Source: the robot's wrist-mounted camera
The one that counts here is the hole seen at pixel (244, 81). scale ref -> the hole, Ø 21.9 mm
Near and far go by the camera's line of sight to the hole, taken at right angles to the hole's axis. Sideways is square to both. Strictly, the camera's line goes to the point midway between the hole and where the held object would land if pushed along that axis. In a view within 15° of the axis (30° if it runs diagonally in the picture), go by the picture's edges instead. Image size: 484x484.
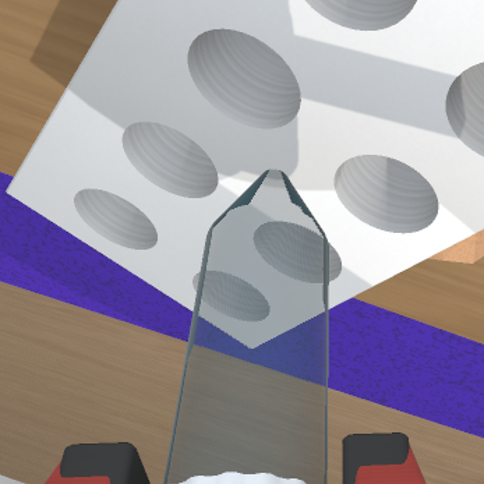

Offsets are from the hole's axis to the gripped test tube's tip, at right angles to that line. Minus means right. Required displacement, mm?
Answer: 13.8 mm

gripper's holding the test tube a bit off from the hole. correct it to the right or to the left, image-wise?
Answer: to the left

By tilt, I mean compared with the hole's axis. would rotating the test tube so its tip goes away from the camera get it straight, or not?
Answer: no

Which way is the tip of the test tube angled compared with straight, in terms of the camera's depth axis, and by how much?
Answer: Away from the camera, 17°

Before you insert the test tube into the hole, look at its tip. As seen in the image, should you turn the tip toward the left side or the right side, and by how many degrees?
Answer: The right side, 14 degrees

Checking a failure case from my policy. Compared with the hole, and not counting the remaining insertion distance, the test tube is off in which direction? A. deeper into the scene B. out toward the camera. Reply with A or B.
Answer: A

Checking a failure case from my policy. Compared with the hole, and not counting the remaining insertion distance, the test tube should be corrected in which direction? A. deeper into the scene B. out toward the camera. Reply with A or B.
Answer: B

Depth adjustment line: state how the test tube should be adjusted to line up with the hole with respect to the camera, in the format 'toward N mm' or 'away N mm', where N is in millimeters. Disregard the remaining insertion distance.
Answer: toward 10.6 mm
